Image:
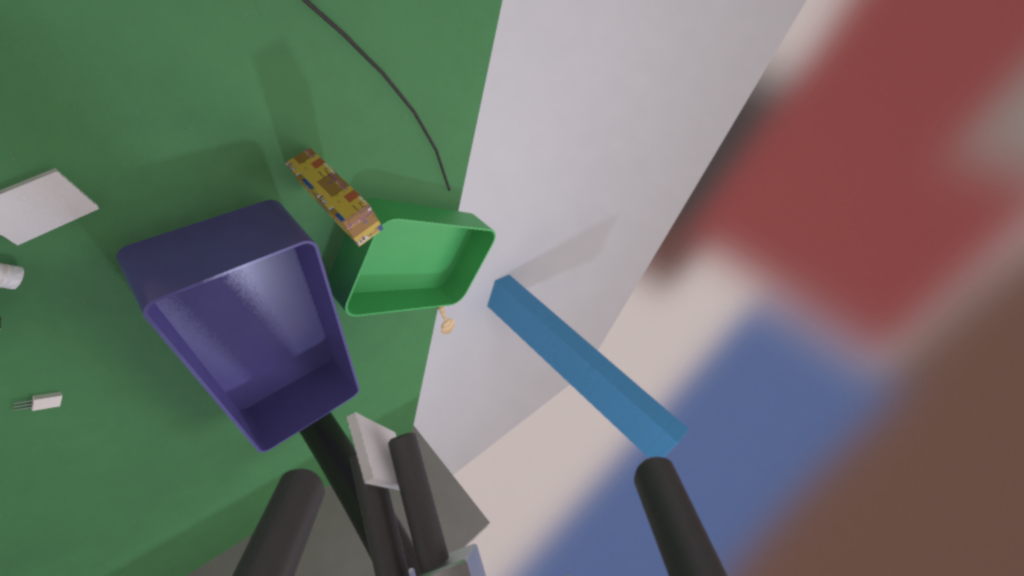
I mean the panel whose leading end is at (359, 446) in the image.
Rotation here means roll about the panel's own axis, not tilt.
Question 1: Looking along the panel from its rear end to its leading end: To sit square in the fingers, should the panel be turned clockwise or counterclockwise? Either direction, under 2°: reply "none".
Counterclockwise
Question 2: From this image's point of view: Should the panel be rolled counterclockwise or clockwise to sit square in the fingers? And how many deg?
Clockwise, 9°
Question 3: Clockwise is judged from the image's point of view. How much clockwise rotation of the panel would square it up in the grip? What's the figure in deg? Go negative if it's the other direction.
+9
